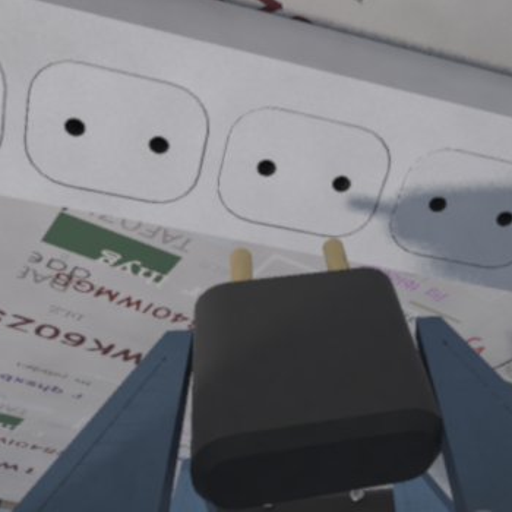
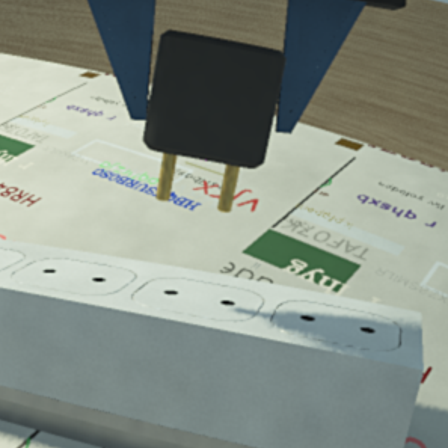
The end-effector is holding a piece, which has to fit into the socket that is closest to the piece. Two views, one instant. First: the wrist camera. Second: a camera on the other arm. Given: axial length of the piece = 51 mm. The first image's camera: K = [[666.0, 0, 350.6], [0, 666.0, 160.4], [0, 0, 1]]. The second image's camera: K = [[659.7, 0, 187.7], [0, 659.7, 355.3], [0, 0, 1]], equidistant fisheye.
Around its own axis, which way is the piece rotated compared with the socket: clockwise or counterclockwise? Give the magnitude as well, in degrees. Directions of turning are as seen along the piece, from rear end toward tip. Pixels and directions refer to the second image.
counterclockwise, 16.1°

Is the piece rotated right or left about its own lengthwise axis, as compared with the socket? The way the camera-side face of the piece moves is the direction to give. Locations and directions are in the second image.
right
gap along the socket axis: 30 mm

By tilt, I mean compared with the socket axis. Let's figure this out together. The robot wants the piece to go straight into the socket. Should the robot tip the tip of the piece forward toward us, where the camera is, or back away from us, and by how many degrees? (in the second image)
Forward toward us, 2.1 degrees.

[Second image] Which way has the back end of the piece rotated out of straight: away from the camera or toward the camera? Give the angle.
Toward the camera, 2.1°
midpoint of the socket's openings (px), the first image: [304, 176]
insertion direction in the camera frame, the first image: [-0.08, -0.46, 0.88]
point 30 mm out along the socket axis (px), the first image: [307, 246]
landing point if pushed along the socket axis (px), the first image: [287, 179]
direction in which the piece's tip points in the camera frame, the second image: [-0.18, 0.87, 0.45]
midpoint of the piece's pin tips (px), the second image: [193, 205]
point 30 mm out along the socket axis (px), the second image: [207, 205]
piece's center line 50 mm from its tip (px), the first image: [322, 462]
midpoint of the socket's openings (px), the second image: [199, 297]
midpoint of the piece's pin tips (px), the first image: [286, 250]

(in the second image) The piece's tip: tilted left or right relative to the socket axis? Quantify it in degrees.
left, 5.7°

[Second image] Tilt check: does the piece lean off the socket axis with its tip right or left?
left
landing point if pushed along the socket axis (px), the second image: [185, 297]

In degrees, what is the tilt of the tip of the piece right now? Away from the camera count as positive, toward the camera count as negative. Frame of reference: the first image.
-2.0°

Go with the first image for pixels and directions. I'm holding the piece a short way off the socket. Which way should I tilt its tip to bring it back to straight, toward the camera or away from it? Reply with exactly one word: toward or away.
away
